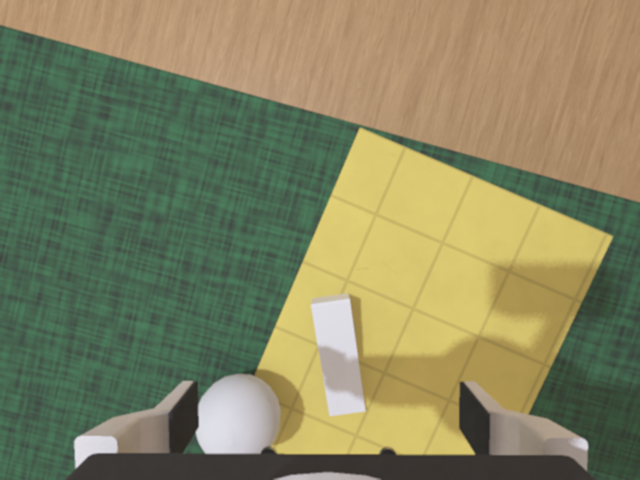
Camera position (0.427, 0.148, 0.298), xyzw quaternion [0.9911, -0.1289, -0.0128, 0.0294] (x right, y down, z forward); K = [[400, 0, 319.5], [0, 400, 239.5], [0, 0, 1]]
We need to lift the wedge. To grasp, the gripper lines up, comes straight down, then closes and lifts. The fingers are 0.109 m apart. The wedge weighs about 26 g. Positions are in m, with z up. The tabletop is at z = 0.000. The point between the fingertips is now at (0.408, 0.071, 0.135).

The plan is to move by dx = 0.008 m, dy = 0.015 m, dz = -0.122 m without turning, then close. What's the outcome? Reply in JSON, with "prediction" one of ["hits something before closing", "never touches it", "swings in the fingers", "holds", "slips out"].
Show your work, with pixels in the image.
Open fingertips: (257, 301) and (408, 301)
Their height above the table: 0.013 m
Way in: clear.
The fingers overlap it by 0.007 m from their tips.
Width at the pads: 0.028 m
Once gripped, the pads press on it head-on.
Weight: about 26 g
Center of mass: (336, 342), 0.030 m horizontally from the middle of where it's gripped
The pads can hold that.
Answer: {"prediction": "holds"}

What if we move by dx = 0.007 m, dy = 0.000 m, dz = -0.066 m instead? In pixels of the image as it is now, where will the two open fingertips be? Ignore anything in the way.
(246, 347) and (433, 347)

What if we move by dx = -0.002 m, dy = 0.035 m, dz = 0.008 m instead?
(164, 330) and (440, 330)
